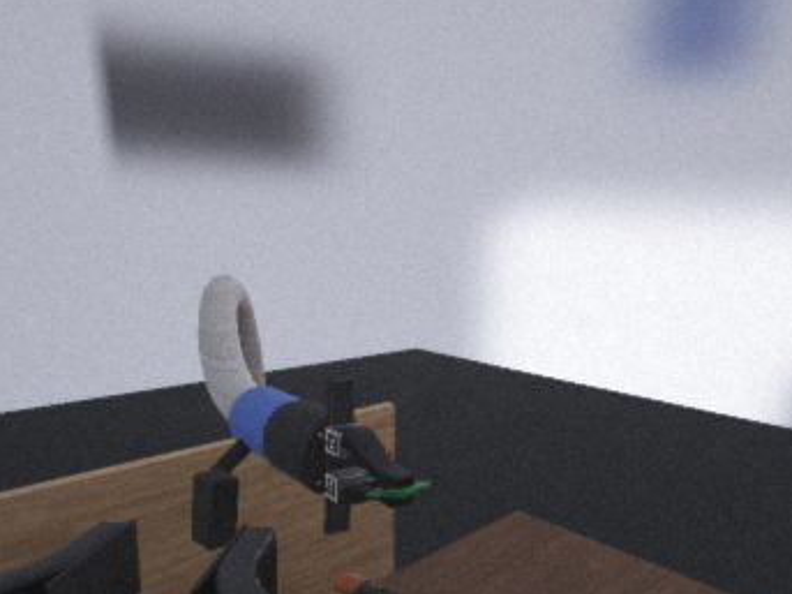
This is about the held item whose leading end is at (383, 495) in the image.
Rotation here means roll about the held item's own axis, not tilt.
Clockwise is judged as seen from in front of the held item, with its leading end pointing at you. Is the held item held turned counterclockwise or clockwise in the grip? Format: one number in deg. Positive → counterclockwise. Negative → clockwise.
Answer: 13
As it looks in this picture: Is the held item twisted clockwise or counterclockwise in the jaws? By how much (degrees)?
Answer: 13 degrees counterclockwise
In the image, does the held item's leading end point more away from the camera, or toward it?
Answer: toward
